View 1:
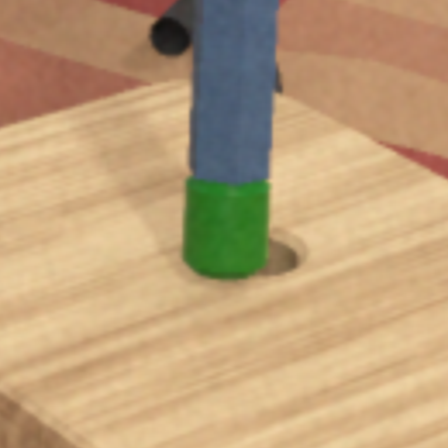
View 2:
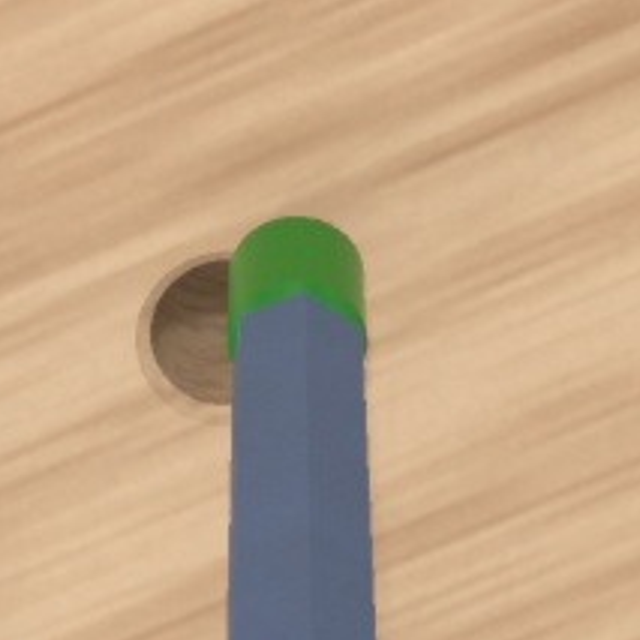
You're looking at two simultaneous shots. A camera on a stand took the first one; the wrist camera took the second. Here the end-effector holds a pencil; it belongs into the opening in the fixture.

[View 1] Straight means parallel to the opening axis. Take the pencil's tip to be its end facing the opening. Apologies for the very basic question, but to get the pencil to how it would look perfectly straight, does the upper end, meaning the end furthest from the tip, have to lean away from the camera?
No
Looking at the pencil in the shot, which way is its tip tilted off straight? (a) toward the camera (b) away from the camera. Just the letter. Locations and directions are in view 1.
a
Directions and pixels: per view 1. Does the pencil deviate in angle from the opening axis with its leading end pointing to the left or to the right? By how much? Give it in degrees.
1 degree right
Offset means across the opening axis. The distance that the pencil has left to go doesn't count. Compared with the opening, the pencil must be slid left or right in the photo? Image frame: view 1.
Right
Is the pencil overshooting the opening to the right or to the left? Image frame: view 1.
left
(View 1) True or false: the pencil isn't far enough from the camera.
True
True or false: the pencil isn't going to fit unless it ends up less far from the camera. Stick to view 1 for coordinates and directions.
False
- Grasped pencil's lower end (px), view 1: (224, 270)
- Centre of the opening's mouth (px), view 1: (249, 249)
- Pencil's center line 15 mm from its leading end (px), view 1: (232, 100)
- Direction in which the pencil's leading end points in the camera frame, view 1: [-0.04, 0.99, 0.16]
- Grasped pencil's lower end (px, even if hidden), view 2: (296, 265)
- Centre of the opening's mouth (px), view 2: (228, 339)
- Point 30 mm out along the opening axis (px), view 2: (247, 591)
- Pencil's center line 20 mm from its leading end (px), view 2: (298, 476)
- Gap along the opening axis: 0.06 cm
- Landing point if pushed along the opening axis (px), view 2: (295, 261)
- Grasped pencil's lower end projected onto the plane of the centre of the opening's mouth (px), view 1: (223, 276)
